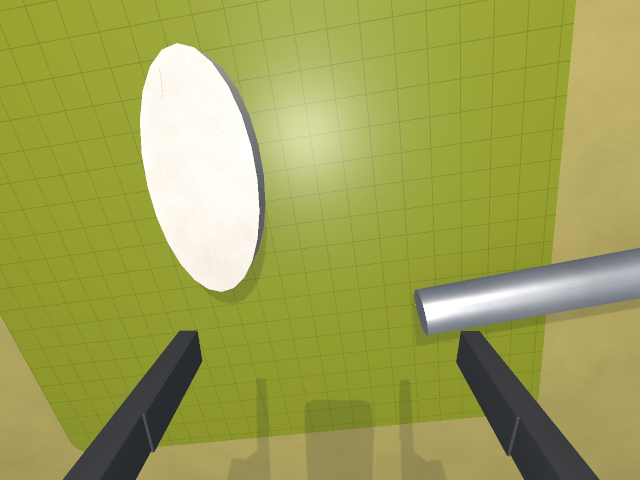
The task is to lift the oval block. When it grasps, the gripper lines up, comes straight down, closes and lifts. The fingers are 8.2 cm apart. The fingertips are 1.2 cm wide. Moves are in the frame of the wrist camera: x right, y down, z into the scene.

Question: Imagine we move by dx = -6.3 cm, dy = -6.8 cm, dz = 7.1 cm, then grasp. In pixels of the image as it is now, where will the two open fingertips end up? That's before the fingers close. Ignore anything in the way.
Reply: (132, 176) and (283, 175)

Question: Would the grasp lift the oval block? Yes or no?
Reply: Yes

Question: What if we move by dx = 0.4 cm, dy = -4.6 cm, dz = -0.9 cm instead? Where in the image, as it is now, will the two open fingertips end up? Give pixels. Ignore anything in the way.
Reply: (201, 198) and (486, 196)

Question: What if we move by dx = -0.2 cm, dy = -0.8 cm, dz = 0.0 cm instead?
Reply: (193, 322) and (451, 322)

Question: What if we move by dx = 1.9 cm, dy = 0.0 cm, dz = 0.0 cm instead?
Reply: (260, 346) and (519, 346)

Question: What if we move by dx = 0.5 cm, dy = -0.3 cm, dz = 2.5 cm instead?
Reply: (235, 318) and (443, 318)

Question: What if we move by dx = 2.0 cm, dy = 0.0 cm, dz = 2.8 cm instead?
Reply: (273, 323) and (477, 324)

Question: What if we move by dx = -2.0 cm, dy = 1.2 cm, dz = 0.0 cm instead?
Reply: (138, 381) and (395, 383)

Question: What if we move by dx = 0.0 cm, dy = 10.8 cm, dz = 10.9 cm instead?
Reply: (261, 455) and (386, 456)

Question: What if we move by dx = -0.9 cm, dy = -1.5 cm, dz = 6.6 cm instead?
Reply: (228, 276) and (385, 275)
